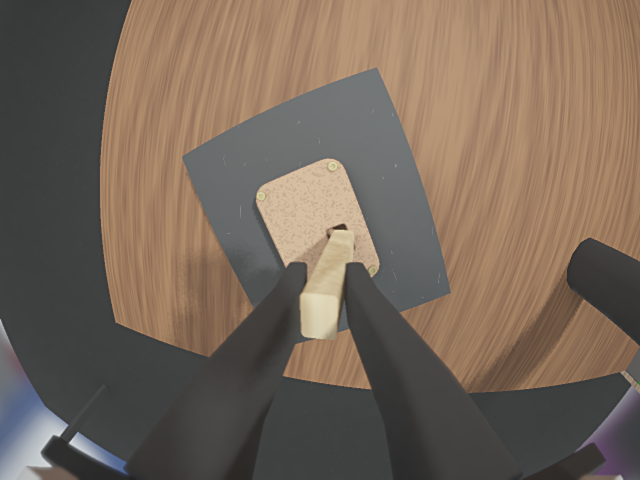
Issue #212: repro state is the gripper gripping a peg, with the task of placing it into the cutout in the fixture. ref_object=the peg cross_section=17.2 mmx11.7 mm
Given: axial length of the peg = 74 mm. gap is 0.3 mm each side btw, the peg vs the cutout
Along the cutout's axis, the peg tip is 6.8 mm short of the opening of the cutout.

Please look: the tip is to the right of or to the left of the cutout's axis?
Right
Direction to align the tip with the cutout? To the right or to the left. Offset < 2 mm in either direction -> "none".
none
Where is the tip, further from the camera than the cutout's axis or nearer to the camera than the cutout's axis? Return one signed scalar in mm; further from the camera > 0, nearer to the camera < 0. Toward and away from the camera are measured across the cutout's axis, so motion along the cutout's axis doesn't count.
0.5
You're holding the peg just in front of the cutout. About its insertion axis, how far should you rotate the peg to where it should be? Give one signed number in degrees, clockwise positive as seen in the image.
-22°
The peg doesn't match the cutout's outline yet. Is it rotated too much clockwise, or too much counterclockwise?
It's rotated too much clockwise.
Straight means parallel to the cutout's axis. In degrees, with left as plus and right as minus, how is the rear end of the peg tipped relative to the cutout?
+7°
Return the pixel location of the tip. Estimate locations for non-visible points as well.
[343, 244]
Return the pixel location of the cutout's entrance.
[340, 240]
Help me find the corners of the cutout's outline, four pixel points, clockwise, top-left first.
[324, 230], [344, 223], [355, 250], [335, 257]
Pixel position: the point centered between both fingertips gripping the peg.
[326, 280]
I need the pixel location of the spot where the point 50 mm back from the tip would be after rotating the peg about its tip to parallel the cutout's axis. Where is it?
[344, 284]
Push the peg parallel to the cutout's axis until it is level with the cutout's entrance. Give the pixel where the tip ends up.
[342, 241]
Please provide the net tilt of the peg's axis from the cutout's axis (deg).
7 degrees
